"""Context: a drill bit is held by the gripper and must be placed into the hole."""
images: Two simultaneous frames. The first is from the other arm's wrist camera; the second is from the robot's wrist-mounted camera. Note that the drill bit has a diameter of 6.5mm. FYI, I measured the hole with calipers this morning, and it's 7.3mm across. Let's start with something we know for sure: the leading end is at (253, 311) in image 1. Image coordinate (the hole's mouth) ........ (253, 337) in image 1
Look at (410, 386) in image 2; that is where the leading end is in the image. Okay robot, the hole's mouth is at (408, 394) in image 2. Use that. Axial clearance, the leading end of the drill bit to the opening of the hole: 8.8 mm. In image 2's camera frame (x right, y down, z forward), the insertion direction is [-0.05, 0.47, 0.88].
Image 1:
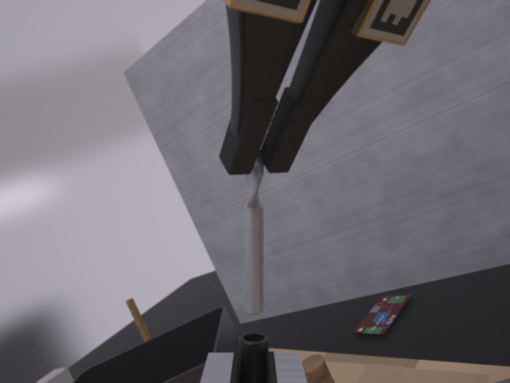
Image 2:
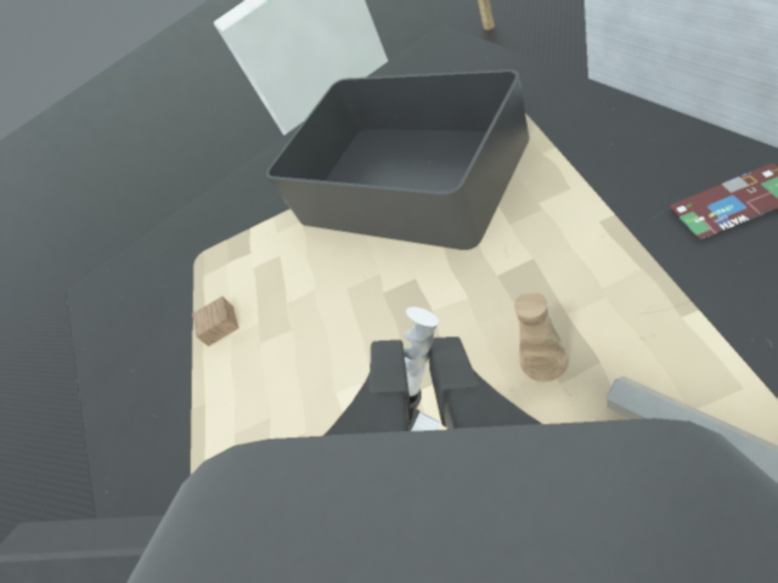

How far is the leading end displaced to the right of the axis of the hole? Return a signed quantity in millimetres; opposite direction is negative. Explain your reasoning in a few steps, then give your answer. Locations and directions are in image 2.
Leading end at (410, 386), hole at (408, 394)
Gap along the axis ≈ 8.8 mm
Pushed straight in, it lands at (408, 393)
Its miss has a component of 0.1 px to the left
Scale that way ≈ 2.82 px/mm
Offset = 0.1 / 2.82 = 0.0 mm
Answer: 0.0
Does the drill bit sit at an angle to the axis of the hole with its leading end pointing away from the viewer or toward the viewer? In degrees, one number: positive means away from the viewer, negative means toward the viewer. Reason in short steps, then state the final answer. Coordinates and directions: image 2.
If it were straight, the drill bit would be seen about 19° from end-on
It's seen about 9° from end-on
Its tail end leans 19 - 9 = 10° toward the viewer, so its leading end points away from the viewer
Answer: +10
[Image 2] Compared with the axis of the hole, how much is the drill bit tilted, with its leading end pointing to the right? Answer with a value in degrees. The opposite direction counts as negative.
+1
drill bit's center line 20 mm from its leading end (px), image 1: (253, 253)
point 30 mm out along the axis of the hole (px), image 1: (253, 248)
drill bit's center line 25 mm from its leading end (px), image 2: (412, 372)
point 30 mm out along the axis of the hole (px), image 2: (417, 365)
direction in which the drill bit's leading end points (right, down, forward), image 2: [0.02, 0.34, 0.94]
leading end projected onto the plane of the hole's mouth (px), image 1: (253, 337)
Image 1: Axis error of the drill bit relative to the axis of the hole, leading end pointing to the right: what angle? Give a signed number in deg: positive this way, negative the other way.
0
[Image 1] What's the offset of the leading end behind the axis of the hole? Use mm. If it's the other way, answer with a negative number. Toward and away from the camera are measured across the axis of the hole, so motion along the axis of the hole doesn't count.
+0.1
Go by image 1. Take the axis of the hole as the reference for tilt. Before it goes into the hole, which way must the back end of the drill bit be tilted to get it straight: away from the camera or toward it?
The back end must be tilted 10° away from the camera.
